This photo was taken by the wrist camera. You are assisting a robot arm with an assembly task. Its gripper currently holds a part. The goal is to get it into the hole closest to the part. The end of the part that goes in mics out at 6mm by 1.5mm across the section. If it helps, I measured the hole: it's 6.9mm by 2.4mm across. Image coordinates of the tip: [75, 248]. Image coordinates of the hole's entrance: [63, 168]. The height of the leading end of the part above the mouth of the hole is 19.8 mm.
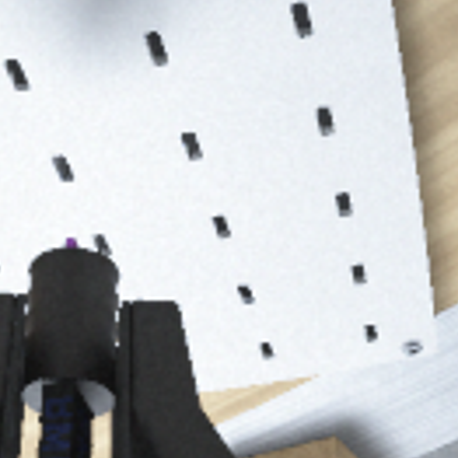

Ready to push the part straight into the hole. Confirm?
No. Move the part 2.8 mm left and 4.8 mm farther from the camera. Then push it straight in.
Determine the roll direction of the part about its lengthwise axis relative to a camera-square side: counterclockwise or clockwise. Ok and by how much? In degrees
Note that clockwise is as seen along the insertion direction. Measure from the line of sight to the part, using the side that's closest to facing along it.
Hard to tell from this view: probably between 2 degrees counterclockwise and 38 degrees counterclockwise. I'd look again from closer, or from another side.
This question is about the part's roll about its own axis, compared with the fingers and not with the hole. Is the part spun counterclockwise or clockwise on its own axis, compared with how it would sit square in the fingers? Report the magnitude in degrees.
Hard to tell from this view: probably between 6 degrees clockwise and 30 degrees counterclockwise. A closer look or another angle would help.
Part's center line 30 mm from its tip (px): [67, 422]
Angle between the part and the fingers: 16 degrees
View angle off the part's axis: 54 degrees
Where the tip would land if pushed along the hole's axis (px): [81, 151]
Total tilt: 0 degrees
